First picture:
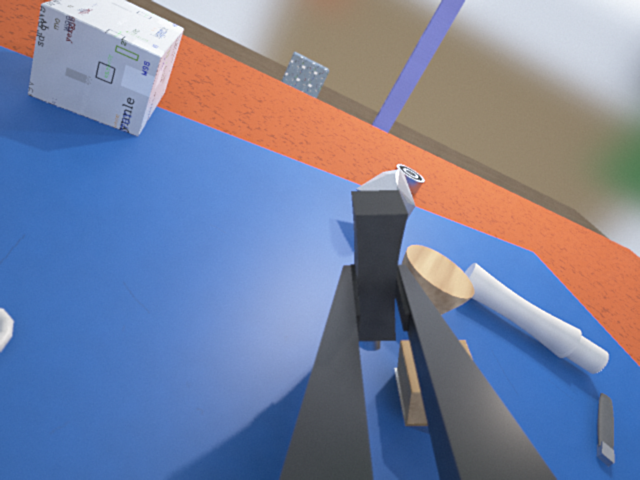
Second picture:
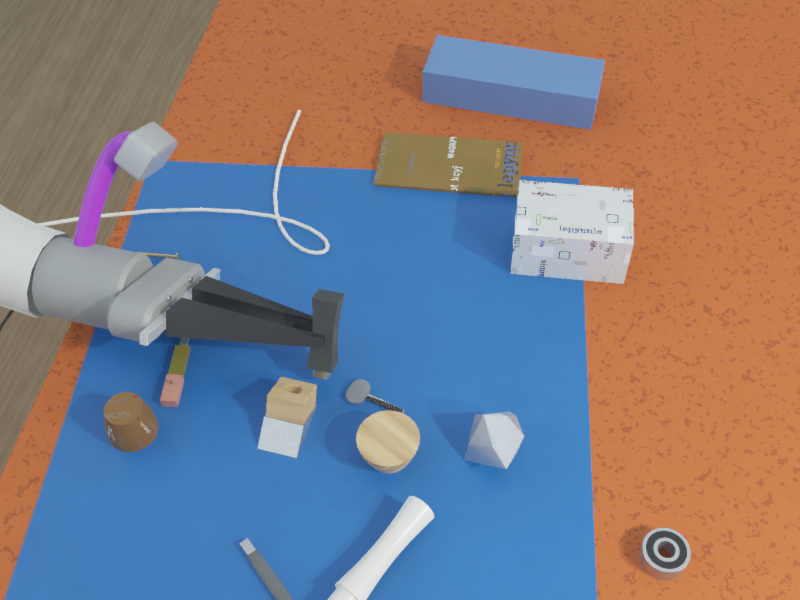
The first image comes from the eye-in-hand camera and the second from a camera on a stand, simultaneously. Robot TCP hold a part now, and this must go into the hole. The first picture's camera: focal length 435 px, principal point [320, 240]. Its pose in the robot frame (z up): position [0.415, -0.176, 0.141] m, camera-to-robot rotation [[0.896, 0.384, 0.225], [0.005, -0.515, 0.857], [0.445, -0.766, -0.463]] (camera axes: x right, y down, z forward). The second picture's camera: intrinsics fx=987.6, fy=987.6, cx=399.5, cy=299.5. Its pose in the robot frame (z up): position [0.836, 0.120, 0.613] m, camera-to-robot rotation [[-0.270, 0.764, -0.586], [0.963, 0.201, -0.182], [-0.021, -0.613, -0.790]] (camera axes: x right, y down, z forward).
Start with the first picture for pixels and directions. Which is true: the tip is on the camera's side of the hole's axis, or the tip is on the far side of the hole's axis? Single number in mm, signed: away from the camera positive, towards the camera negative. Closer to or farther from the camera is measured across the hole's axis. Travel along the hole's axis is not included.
6.1
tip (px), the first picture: [370, 341]
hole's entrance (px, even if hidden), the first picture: [440, 364]
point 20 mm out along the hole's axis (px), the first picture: [447, 324]
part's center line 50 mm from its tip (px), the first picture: [376, 233]
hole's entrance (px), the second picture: [292, 389]
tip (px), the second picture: [321, 375]
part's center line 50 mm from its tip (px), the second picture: [327, 312]
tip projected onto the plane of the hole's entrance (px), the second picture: [321, 376]
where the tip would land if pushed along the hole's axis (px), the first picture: [370, 341]
